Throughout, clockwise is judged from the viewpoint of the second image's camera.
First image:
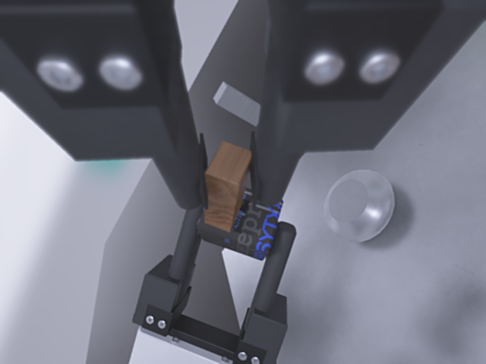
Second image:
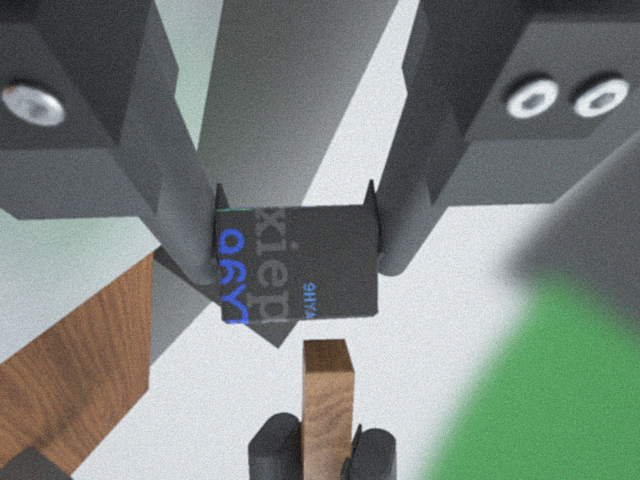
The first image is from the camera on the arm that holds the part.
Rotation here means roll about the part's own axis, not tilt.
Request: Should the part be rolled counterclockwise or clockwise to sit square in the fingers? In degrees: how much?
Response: clockwise, 23°
